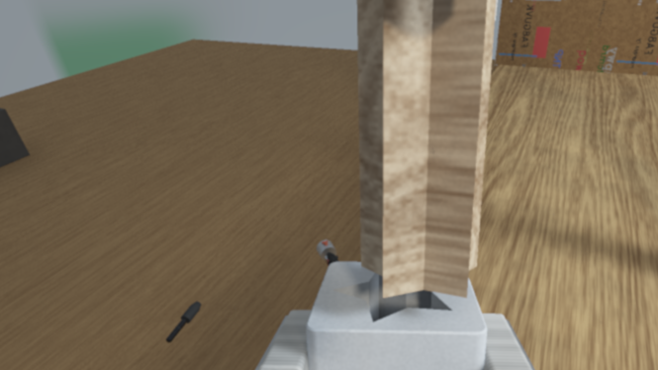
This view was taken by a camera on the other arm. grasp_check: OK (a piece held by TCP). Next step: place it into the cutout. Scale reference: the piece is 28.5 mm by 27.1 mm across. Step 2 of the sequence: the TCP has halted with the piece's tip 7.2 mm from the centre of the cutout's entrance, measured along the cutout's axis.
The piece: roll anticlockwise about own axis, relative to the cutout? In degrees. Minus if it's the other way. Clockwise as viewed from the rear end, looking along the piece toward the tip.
-16
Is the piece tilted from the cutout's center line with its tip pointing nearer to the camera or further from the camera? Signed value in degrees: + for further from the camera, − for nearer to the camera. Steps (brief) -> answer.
If it were straight, the piece would be seen about 66° from end-on
It's seen about 66° from end-on
Its rear end leans 66 - 66 = 0°
Answer: 0
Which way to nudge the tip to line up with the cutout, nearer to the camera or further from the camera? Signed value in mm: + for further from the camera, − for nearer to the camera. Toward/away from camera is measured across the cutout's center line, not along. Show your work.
Tip at (420, 274), cutout at (396, 290)
Gap along the axis ≈ 7.2 mm
Pushed straight in, it lands at (419, 301)
Its miss has a component of 9.6 px nearer to the camera
Scale that way ≈ 1.87 px/mm
Offset = 9.6 / 1.87 = 5.1 mm
Answer: 5.1
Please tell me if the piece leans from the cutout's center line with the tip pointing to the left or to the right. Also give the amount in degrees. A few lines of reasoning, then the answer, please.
Tip at (420, 274)
50 mm back along its center line: (427, 45)
If it were straight, that would be at (427, 45)
The difference has a component of 0.0 px to the left
At about 5.0 px/mm, that's 0.0 / 5.0 = 0.0 mm
Its rear end leans asin(0.0 / 50) = 0° that way
Answer: 0°
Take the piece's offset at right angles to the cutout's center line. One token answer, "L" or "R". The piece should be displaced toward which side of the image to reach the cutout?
L
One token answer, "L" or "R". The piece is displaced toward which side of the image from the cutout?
R
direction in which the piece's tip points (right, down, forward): [0.00, 0.95, 0.31]
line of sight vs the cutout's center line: 63°
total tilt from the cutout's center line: 0°
